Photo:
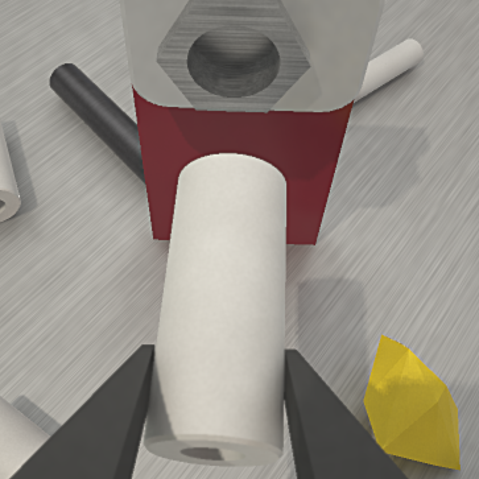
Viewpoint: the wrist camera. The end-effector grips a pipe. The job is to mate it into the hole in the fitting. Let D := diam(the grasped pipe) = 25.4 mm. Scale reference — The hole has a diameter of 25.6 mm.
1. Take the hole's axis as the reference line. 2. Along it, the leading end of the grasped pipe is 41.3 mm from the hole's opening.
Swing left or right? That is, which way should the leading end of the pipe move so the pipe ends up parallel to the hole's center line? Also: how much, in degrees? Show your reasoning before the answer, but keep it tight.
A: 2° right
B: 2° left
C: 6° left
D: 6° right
Leading end at (232, 186)
50 mm back along its center line: (216, 406)
If it were straight, that would be at (226, 402)
The difference has a component of 10.7 px left
At about 5.38 px/mm, that's 10.7 / 5.38 = 2.0 mm
Its tail end leans asin(2.0 / 50) = 2° that way, so its leading end points right
Answer: B

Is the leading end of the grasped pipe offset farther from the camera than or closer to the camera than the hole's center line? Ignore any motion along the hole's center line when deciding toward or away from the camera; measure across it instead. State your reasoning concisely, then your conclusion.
Leading end at (232, 186), hole at (233, 63)
Gap along the axis ≈ 41.3 mm
Pushed straight in, it lands at (235, 67)
Its miss has a component of 3.8 px farther from the camera
Scale that way ≈ 2.79 px/mm
Offset = 3.8 / 2.79 = 1.4 mm
Answer: farther

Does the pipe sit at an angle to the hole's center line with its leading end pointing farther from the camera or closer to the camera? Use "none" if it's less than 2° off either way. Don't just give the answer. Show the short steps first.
If it were straight, the pipe would be seen about 53° from end-on
It's seen about 56° from end-on
Its tail end leans 56 - 53 = 3° farther from the camera, so its leading end points closer to the camera
Answer: closer
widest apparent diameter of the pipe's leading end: 108 px
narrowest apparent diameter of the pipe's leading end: 60 px
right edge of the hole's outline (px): (280, 65)
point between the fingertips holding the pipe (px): (218, 363)
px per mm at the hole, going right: 3.6
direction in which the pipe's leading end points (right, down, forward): [0.07, -0.83, 0.56]
